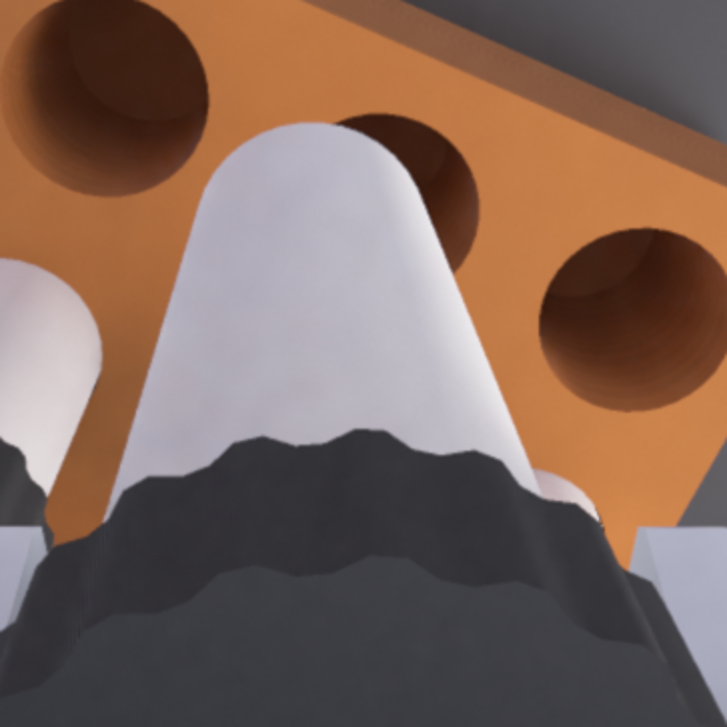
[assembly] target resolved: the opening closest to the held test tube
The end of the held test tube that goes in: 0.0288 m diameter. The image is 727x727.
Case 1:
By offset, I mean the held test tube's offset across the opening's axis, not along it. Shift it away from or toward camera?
Away
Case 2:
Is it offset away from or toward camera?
Toward
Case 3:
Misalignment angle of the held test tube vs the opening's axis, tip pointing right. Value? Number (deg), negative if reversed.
-2
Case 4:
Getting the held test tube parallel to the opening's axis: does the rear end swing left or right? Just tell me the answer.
Left
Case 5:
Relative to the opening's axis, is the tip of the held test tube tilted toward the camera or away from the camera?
Away
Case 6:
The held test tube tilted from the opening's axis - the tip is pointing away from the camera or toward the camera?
Away
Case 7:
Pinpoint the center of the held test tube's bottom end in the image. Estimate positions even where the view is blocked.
[310, 234]
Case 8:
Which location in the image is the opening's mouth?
[378, 212]
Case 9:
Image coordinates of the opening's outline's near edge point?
[374, 113]
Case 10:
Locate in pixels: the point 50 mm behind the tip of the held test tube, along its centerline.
[318, 389]
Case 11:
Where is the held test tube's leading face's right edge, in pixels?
[414, 229]
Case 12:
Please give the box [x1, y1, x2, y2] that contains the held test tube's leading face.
[207, 133, 413, 332]
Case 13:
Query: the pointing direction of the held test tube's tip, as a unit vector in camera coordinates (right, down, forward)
[-0.04, -0.22, 0.97]
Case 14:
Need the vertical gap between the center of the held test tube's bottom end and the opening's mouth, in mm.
24.4 mm
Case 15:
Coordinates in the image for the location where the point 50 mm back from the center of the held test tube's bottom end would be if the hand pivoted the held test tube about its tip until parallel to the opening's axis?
[302, 415]
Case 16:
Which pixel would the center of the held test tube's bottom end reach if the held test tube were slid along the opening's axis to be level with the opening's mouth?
[313, 181]
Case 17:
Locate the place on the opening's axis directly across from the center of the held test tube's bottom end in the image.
[385, 269]
